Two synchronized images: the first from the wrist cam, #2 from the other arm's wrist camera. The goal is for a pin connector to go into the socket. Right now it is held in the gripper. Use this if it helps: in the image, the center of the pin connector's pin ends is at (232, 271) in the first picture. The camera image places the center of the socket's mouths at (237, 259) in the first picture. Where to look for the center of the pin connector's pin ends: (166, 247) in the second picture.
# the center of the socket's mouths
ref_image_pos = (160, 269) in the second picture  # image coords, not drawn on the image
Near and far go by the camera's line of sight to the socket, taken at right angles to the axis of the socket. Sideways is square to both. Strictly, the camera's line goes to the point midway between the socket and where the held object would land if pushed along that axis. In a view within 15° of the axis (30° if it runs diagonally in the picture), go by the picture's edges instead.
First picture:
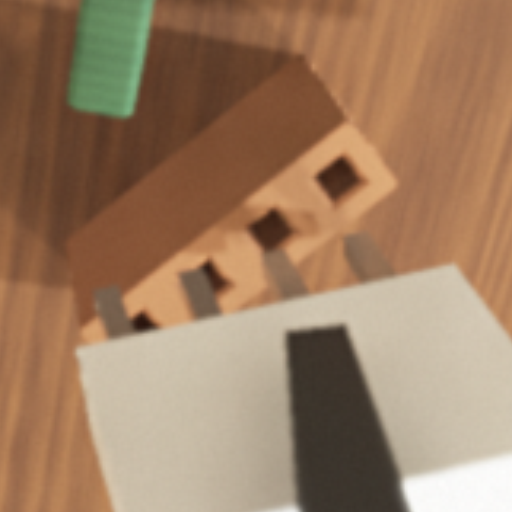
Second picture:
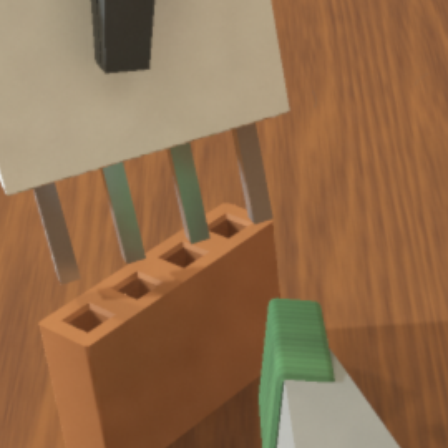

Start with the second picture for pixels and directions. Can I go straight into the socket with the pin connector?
Not yet. Swing the pin connector's tail end 4° right and 3° towards the camera, pivoting on its tip. Turn it 30° counterclockwise, as seen from its tail end. Shift the pin connector 1 mm left. Then push it straight in.
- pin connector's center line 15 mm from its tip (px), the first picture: (273, 354)
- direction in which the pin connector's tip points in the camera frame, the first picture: [-0.19, -0.53, 0.83]
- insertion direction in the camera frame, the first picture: [-0.12, -0.48, 0.87]
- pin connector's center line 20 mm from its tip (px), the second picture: (130, 91)
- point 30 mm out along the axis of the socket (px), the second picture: (124, 36)
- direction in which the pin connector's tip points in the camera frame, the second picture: [0.17, 0.83, 0.53]
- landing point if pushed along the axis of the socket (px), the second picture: (169, 269)
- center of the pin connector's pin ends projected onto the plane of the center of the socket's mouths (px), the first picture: (226, 257)
